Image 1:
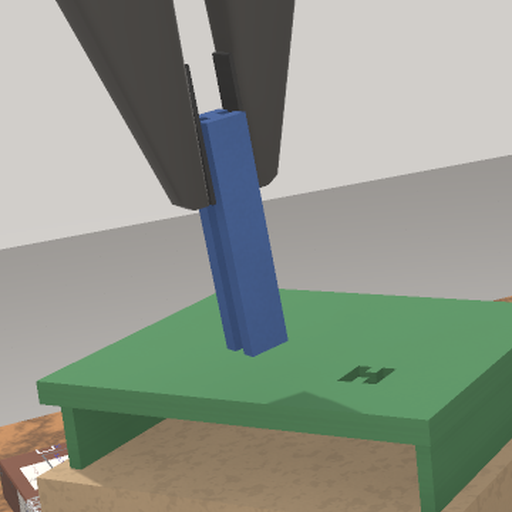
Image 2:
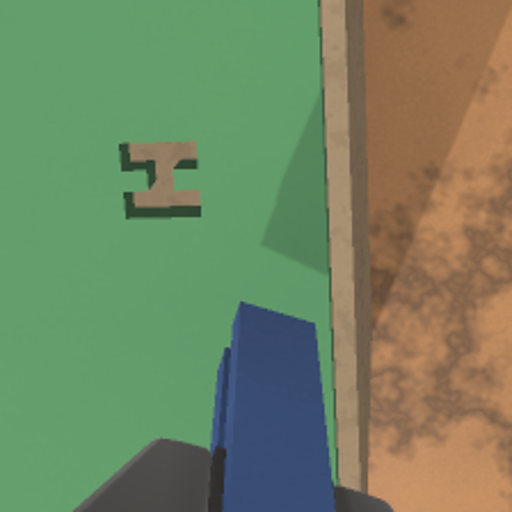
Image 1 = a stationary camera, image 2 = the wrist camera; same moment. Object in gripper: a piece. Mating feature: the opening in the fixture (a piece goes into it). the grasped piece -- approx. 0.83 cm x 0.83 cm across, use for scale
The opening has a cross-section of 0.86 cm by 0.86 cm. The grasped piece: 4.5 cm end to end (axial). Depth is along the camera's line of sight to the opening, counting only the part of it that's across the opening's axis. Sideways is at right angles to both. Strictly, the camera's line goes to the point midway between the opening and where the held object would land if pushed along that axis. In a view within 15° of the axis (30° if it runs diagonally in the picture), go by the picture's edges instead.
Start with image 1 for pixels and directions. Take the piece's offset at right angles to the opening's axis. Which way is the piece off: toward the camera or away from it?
Toward the camera, 0.9 mm.

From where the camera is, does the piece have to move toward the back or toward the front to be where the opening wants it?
back

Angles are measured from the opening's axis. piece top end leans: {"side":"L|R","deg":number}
{"side":"L","deg":4}

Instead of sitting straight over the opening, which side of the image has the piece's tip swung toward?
Right

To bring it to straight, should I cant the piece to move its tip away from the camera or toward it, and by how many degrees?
Tip toward the camera, 4°

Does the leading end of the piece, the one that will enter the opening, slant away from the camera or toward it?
away

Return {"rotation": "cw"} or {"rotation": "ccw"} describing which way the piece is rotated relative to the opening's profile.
{"rotation": "cw"}

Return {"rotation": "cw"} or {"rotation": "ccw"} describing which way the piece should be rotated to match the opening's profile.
{"rotation": "ccw"}

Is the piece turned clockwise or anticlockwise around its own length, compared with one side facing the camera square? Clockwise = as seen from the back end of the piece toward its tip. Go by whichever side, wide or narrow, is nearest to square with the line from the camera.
Anticlockwise
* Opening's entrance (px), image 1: (367, 374)
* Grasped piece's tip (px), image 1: (257, 344)
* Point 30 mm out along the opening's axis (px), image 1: (352, 225)
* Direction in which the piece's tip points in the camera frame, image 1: [0.12, 0.95, 0.30]
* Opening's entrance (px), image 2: (160, 180)
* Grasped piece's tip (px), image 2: (266, 346)
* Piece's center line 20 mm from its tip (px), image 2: (266, 431)
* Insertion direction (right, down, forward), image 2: [0.09, -0.32, 0.94]
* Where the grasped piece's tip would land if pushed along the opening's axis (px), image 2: (273, 317)
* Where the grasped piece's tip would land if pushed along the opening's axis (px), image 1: (263, 389)

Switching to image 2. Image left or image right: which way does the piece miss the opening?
Image right
